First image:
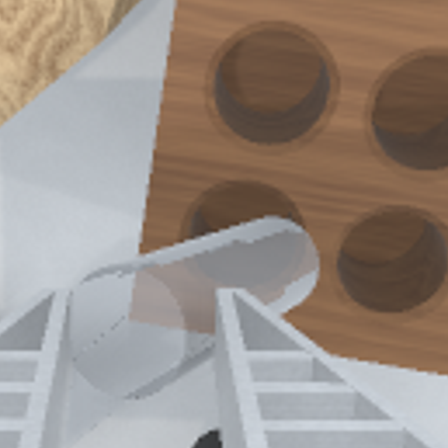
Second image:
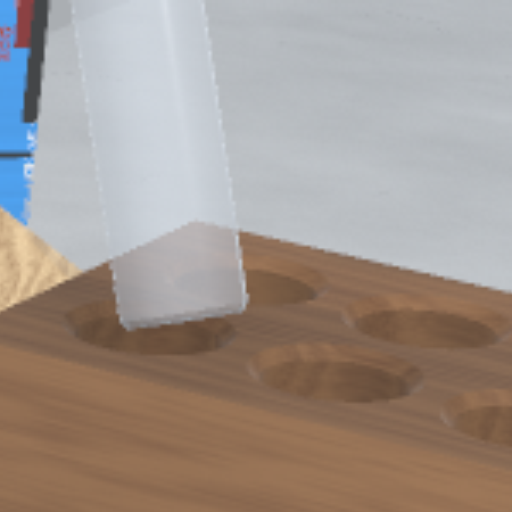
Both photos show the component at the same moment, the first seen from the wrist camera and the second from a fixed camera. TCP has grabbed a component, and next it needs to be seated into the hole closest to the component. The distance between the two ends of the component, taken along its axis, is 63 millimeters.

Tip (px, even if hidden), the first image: [274, 263]
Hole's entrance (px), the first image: [242, 240]
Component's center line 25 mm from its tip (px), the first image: [227, 284]
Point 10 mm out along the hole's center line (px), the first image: [241, 259]
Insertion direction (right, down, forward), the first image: [0.12, -0.39, 0.91]
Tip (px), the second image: [185, 320]
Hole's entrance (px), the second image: [149, 327]
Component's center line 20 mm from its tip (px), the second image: [161, 163]
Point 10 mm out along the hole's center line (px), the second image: [155, 252]
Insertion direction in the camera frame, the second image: [-0.07, 0.88, 0.46]
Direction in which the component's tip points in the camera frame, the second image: [0.15, 0.97, 0.18]
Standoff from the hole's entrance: 2.9 mm
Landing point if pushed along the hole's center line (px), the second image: [183, 341]
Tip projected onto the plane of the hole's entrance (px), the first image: [274, 257]
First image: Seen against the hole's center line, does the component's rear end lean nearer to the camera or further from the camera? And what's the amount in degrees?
12° nearer
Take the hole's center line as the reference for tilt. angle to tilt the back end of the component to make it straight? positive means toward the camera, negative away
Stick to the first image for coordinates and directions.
-12°
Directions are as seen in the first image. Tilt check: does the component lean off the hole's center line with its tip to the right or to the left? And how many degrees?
18° right
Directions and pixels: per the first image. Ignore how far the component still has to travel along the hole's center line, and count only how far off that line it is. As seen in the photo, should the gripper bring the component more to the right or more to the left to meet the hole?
It should bring it more to the left.
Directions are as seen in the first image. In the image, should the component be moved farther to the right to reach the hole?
No
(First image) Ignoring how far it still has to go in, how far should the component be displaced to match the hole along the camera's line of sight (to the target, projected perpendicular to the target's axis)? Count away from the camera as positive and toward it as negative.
-3.2 mm
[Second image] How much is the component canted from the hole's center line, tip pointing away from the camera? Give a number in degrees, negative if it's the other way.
-17
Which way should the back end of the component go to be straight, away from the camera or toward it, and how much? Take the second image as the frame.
Toward the camera, 17 degrees.
